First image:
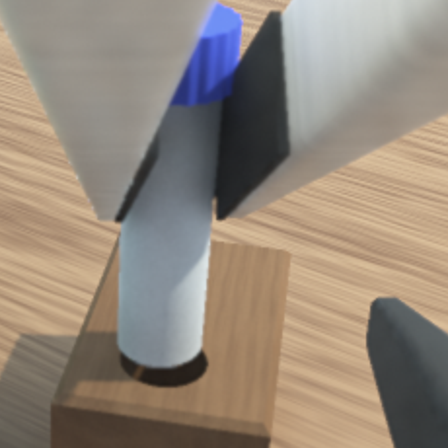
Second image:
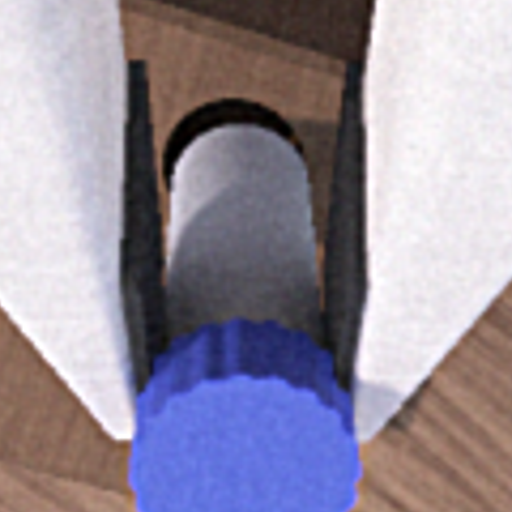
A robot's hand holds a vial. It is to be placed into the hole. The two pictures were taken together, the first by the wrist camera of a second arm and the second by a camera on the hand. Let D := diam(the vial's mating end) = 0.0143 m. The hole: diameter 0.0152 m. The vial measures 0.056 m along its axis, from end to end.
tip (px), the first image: (159, 345)
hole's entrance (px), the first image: (163, 360)
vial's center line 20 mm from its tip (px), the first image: (164, 244)
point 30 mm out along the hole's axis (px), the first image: (175, 204)
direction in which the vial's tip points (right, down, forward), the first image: [-0.03, 0.82, 0.58]
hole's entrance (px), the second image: (233, 165)
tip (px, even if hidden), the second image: (240, 184)
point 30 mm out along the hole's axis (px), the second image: (230, 292)
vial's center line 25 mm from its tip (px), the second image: (242, 292)
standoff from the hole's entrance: 2 mm
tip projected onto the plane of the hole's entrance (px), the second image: (240, 176)
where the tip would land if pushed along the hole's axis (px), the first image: (158, 356)

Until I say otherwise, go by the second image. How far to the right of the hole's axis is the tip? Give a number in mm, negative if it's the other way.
+1

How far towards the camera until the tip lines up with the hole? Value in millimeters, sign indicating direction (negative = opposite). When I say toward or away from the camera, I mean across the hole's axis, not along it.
+1

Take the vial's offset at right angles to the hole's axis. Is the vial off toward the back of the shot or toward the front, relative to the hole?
Toward the back
